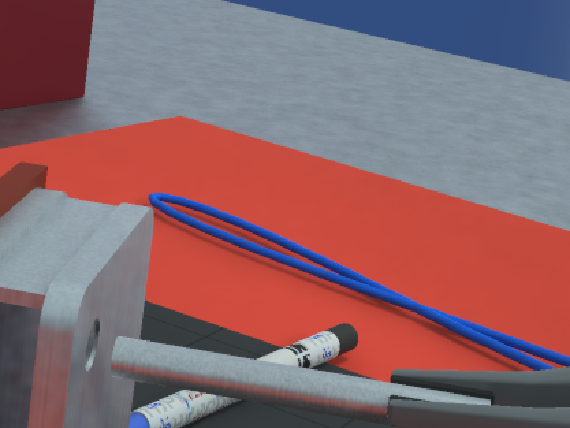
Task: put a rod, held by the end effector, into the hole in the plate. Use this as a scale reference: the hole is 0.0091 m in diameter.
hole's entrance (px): (92, 344)
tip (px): (115, 356)
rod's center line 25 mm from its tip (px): (238, 377)
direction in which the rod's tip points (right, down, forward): [-0.98, -0.13, 0.16]
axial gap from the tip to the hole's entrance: 4.9 mm
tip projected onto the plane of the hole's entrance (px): (91, 351)
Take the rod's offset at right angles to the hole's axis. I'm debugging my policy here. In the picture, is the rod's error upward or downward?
Downward
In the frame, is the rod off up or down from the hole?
down
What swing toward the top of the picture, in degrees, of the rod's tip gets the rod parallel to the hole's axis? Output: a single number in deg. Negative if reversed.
1
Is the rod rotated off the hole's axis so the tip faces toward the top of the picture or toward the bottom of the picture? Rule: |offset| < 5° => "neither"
neither
